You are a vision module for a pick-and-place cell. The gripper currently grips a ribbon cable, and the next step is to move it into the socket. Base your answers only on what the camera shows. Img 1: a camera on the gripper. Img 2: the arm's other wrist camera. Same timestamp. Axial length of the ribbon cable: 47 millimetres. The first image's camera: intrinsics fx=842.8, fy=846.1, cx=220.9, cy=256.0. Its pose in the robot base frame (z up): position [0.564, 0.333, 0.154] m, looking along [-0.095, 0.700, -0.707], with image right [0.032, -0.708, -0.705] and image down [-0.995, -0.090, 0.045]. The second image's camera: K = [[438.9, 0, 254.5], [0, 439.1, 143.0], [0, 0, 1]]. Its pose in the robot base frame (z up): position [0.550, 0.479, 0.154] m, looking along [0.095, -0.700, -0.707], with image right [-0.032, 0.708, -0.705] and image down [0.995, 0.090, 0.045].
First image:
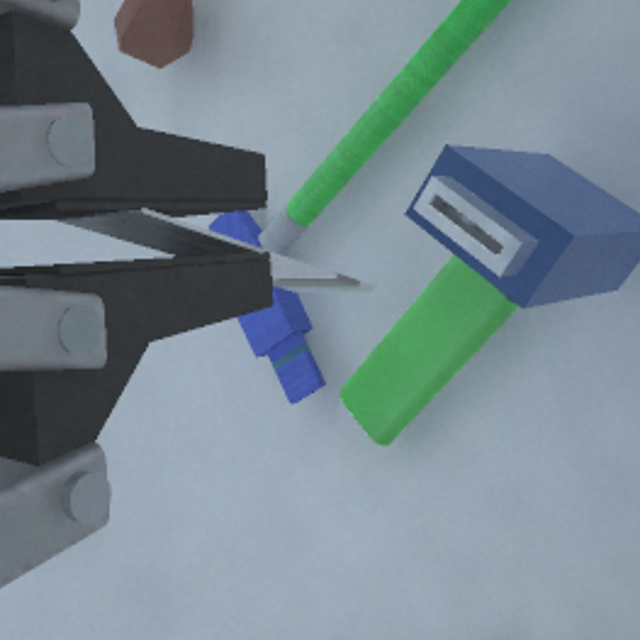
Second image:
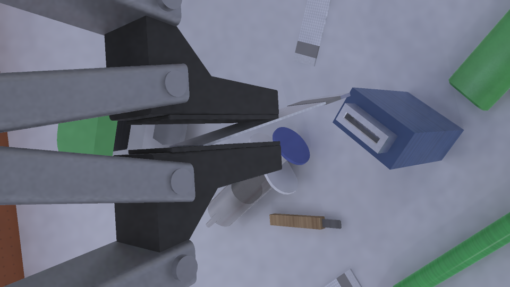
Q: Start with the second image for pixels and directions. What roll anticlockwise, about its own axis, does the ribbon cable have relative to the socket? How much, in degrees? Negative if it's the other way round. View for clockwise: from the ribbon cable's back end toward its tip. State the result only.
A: 38
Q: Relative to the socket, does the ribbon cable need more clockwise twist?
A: Yes.
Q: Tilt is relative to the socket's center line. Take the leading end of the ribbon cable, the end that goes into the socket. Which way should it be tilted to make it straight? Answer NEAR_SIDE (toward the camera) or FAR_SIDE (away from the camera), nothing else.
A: FAR_SIDE
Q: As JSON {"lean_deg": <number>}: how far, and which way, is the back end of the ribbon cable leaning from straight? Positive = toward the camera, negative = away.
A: {"lean_deg": -4}
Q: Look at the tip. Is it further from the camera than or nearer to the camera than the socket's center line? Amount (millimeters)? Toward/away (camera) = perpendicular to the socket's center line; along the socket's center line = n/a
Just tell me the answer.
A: Nearer, 6.5 mm
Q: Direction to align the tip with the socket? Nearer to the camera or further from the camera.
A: Further
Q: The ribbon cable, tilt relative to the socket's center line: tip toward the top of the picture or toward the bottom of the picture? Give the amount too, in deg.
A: Up, 14°
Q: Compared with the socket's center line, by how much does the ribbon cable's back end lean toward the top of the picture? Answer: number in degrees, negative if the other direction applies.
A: -14
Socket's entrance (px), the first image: x=465, y=224
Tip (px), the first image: x=332, y=288
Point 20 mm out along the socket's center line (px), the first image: x=397, y=227
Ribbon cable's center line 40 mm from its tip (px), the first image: x=145, y=229
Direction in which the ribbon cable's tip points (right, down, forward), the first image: [0.63, 0.20, 0.75]
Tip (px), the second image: x=330, y=96
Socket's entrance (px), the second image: x=360, y=127
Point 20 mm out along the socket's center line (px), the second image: x=324, y=129
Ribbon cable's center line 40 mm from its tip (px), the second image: x=213, y=136
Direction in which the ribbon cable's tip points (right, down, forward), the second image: [0.74, -0.28, 0.62]
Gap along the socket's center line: 26.9 mm
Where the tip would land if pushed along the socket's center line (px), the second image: x=379, y=99
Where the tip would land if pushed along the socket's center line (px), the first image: x=429, y=277
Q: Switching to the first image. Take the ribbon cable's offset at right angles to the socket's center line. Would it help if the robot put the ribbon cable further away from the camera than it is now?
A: No
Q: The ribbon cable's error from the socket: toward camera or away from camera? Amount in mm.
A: Away from camera, 7.5 mm.
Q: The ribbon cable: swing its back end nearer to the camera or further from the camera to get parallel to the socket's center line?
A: Further
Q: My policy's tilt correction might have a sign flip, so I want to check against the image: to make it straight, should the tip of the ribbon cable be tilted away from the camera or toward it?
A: The tip should be tilted toward the camera.
